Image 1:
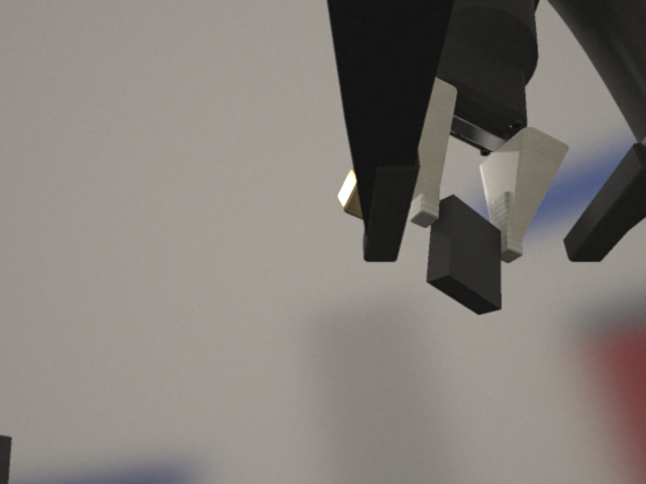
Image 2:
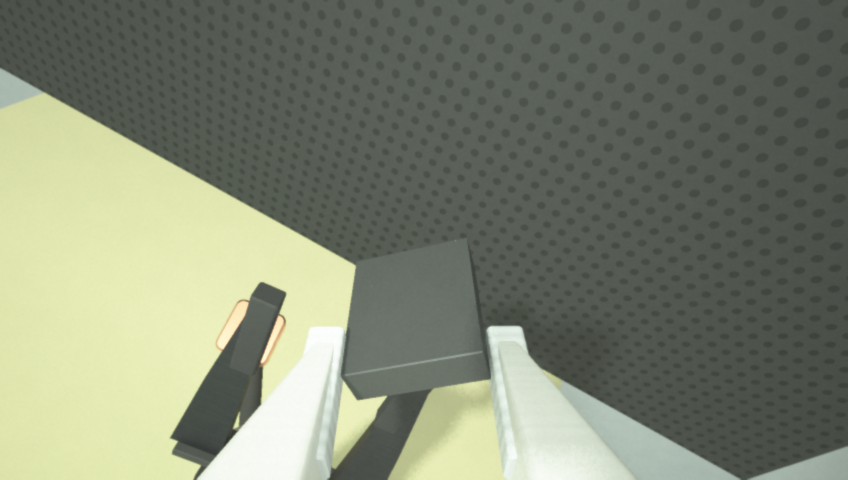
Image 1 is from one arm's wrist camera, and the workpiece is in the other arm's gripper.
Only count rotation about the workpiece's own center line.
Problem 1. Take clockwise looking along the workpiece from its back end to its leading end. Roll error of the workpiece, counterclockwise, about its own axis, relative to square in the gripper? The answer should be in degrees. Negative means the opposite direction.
16
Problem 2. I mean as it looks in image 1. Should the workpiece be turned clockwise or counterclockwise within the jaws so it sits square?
counterclockwise
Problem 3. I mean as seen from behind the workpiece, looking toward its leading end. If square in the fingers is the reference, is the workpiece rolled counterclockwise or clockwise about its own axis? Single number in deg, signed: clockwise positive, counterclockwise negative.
-16
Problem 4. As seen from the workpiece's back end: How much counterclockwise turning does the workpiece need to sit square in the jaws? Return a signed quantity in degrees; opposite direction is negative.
-16
